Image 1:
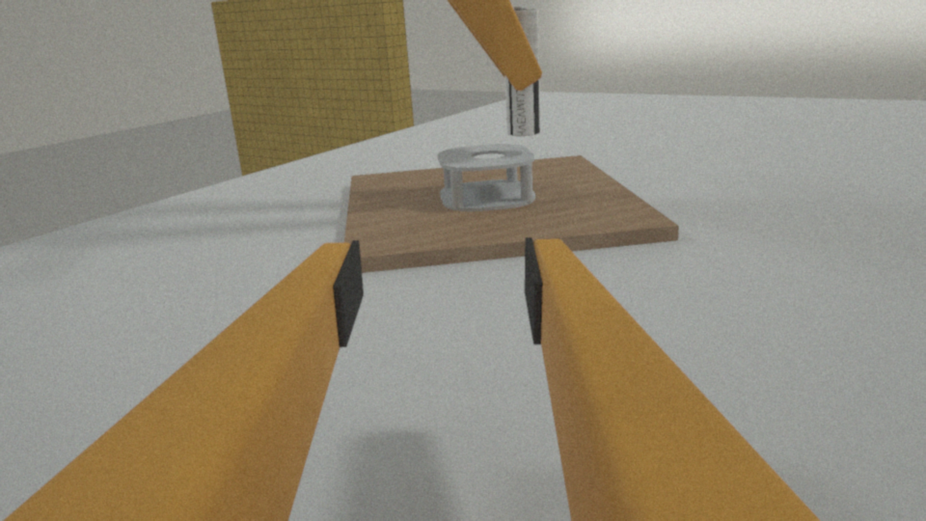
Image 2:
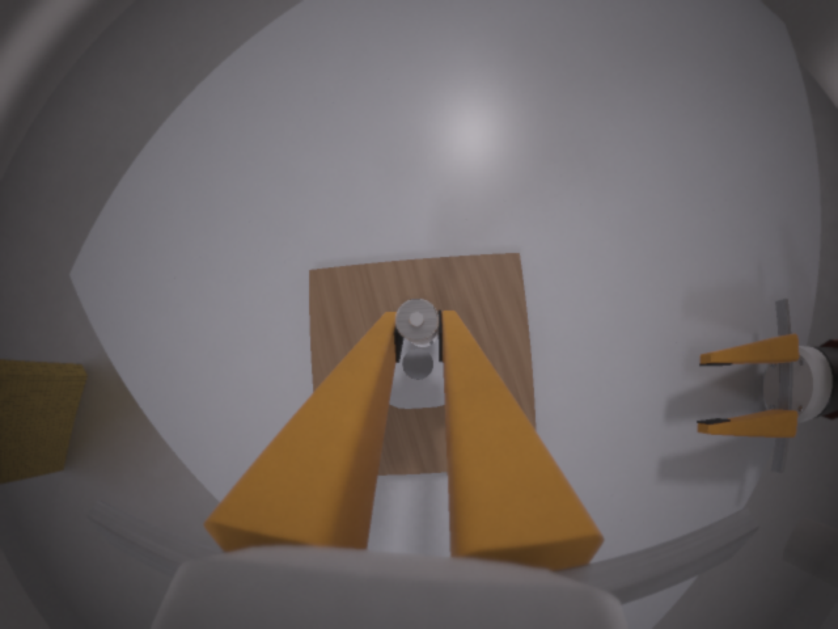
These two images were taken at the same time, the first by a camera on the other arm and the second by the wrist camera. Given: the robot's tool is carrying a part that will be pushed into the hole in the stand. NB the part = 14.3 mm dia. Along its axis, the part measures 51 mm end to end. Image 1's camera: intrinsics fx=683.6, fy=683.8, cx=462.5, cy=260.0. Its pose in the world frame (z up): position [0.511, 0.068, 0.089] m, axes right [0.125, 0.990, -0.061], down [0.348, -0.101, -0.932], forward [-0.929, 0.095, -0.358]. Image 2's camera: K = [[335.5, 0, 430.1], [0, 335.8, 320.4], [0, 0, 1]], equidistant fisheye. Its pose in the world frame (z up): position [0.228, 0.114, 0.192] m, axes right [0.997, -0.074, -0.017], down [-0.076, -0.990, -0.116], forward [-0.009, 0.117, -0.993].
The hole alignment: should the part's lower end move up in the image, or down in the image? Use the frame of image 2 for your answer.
Down
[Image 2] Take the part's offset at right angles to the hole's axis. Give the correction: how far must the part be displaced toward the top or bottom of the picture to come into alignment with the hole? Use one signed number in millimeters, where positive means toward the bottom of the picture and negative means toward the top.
+15 mm
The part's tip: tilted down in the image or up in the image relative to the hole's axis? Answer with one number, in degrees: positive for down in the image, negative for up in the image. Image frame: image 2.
0
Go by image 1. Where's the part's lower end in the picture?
(523, 133)
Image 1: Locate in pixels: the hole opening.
(488, 154)
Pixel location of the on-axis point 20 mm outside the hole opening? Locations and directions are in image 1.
(486, 108)
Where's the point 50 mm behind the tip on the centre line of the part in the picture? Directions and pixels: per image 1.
(520, 9)
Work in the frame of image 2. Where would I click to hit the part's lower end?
(422, 332)
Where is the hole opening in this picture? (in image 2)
(417, 364)
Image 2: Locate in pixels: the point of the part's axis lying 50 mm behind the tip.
(416, 319)
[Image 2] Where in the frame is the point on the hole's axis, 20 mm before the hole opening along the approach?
(415, 364)
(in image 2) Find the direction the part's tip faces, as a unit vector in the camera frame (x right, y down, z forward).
[0.02, 0.12, 0.99]
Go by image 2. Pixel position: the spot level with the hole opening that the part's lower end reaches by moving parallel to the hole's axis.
(423, 333)
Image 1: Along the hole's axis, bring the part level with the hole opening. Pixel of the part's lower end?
(524, 153)
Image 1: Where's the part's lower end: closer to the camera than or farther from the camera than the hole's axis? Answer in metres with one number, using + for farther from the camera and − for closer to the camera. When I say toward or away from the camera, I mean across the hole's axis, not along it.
-0.001
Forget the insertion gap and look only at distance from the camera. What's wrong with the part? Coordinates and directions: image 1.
Too close to the camera.
